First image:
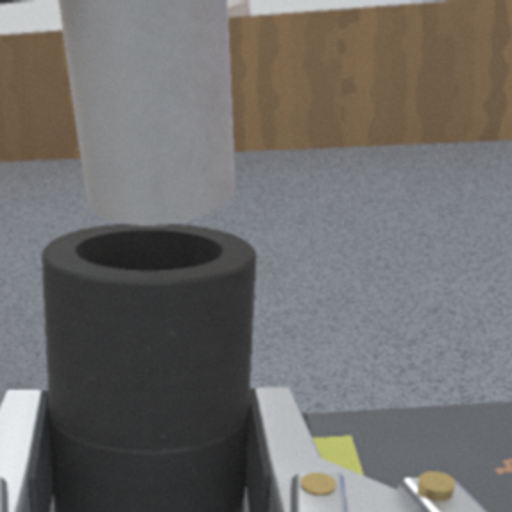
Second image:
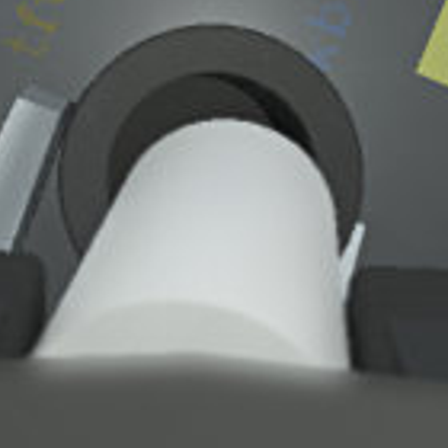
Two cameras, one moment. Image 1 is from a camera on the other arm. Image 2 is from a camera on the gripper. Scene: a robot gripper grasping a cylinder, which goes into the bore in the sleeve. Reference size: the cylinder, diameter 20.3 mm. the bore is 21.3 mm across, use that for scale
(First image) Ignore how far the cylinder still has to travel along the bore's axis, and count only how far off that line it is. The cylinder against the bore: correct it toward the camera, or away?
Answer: away
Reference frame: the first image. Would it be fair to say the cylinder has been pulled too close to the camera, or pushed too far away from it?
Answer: pulled
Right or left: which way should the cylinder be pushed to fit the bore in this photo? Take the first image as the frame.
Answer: It should be pushed to the left.
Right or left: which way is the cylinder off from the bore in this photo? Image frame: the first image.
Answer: It's off to the right.
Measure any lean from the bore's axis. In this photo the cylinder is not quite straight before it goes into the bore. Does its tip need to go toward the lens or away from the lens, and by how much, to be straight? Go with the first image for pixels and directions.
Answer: Toward the lens, 13°
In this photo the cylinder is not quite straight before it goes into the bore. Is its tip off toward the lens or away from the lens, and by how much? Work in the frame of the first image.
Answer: Away from the lens, 13°
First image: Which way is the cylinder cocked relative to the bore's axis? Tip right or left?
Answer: Right
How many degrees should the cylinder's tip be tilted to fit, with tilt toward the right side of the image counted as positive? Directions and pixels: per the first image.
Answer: -5°
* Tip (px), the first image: x=160, y=189
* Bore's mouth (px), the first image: x=149, y=249
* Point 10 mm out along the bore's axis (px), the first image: x=149, y=178
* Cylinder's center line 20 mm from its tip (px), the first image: x=146, y=40
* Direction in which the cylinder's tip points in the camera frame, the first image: [0.09, 0.77, 0.64]
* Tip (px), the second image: x=225, y=227
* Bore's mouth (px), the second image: x=212, y=177
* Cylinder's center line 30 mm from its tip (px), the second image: x=200, y=349
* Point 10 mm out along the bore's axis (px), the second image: x=224, y=184
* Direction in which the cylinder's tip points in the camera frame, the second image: [0.08, -0.17, 0.98]
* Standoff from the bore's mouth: 9.4 mm
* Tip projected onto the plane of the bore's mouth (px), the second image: x=214, y=217
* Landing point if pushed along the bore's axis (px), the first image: x=160, y=256
